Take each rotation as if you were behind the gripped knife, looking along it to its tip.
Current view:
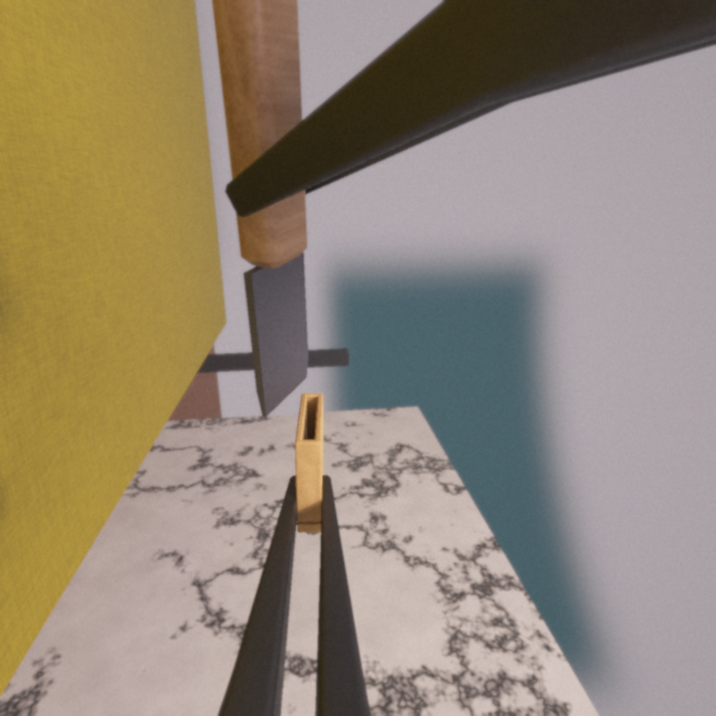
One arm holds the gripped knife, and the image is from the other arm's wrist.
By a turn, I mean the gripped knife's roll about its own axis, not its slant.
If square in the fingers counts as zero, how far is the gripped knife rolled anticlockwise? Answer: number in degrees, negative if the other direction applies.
0
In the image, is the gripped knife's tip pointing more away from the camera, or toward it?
Away
